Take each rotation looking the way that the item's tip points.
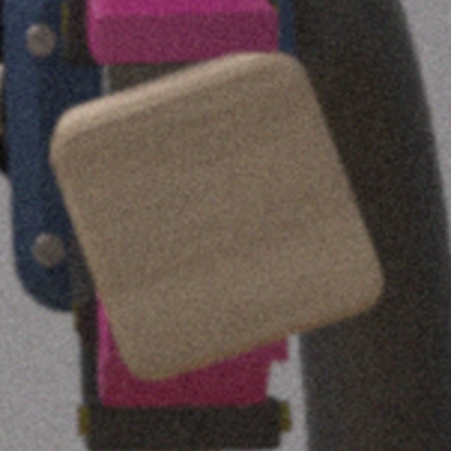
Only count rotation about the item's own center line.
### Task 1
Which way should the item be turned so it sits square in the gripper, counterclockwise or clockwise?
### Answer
Counterclockwise
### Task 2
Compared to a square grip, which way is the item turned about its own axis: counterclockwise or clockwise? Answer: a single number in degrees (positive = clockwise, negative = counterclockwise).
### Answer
18
